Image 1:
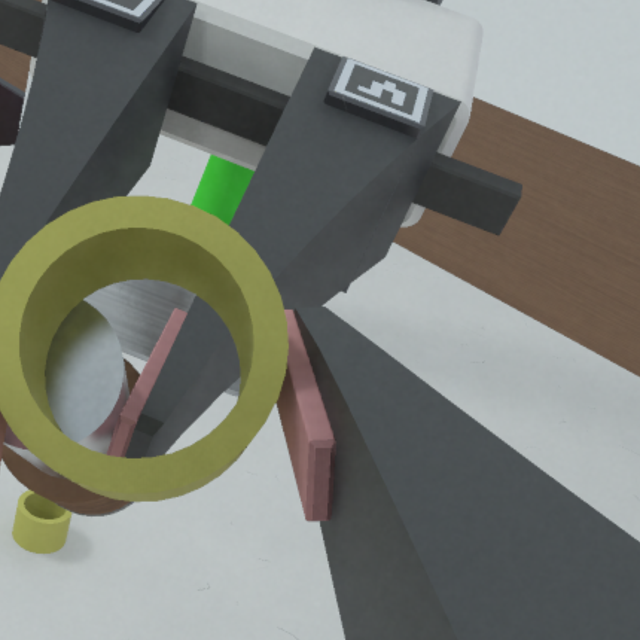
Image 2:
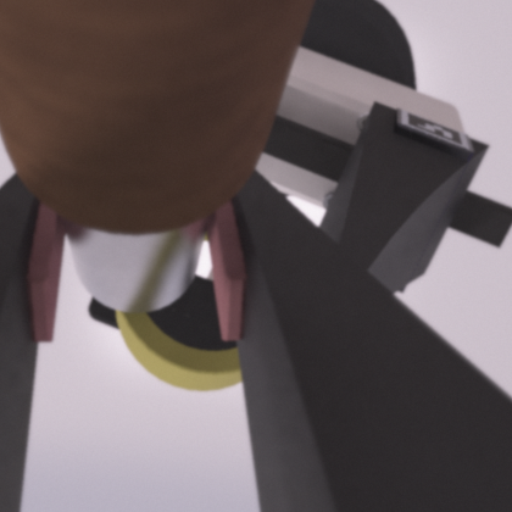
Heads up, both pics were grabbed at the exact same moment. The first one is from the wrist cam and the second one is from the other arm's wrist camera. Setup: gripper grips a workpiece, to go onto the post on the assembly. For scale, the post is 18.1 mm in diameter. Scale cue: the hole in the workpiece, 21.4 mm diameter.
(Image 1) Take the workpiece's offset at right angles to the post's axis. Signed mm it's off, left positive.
-11.1 mm
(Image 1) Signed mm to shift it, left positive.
11.1 mm
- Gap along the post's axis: 0.9 mm
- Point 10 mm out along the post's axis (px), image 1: x=31, y=352
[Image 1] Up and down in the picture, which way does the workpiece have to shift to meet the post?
Up
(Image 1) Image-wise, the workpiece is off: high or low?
Low
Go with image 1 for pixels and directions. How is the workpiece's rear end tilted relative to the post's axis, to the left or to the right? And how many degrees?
Left, 1°
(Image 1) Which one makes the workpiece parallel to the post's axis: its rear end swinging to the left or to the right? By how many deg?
Right, 1°
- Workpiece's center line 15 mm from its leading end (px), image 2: x=202, y=298
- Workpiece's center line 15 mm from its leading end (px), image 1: x=137, y=349
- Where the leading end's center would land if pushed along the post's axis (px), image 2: x=211, y=273
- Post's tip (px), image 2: x=136, y=249
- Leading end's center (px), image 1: x=142, y=374
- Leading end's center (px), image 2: x=211, y=275
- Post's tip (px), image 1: x=41, y=369
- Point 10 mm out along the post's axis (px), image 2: x=136, y=268
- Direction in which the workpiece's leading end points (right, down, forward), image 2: [0.00, -0.34, -0.94]
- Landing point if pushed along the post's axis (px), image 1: x=142, y=375
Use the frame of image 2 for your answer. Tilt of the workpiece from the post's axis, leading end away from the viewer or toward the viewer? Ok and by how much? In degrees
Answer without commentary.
Toward, 1°
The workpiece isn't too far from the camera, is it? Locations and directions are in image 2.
No, it isn't.
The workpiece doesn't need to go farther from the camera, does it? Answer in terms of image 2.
Yes, it does.
